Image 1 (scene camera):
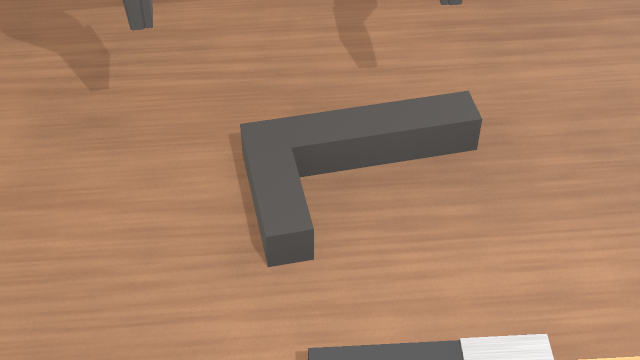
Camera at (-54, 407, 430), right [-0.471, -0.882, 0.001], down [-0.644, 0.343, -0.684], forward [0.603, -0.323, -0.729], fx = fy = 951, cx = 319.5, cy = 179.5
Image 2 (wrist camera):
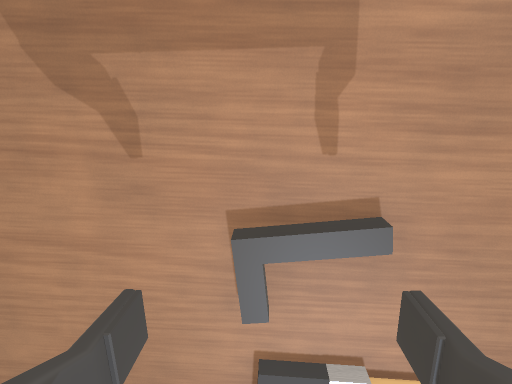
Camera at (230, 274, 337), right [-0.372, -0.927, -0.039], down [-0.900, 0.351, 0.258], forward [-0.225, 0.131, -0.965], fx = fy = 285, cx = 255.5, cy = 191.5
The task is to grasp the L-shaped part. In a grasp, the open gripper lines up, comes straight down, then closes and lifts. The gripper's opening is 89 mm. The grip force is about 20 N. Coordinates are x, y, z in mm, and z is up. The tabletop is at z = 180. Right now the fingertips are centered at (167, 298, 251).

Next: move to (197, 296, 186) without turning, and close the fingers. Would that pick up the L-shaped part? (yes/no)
no
